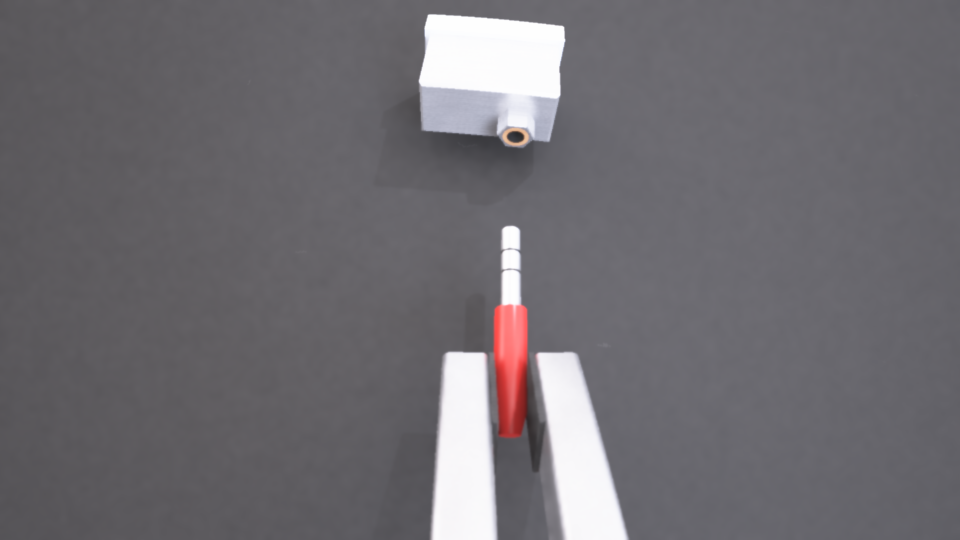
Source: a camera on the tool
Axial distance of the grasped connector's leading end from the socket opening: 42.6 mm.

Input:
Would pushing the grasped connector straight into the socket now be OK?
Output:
Not yet. Tilt the grasped connector's back end 2.7° to the left, pivoting on its tip. Then guide it straight in.
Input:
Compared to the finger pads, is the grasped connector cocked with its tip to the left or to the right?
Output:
right
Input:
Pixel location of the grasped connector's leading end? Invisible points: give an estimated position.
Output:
[510, 229]
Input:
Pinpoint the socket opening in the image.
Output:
[515, 136]
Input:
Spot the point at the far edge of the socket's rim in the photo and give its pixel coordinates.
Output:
[515, 142]
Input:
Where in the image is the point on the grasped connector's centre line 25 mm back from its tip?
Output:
[510, 296]
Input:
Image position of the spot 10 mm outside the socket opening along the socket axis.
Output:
[514, 156]
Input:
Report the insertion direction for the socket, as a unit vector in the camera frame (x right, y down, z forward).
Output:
[0.07, -0.88, 0.47]
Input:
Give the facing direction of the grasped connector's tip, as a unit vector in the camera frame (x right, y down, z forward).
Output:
[0.03, -0.88, 0.47]
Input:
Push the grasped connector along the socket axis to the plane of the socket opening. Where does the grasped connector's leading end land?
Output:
[515, 137]
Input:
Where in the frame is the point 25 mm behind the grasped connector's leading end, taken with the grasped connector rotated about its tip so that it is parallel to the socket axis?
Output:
[507, 295]
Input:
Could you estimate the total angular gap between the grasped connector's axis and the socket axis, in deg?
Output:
2.7°
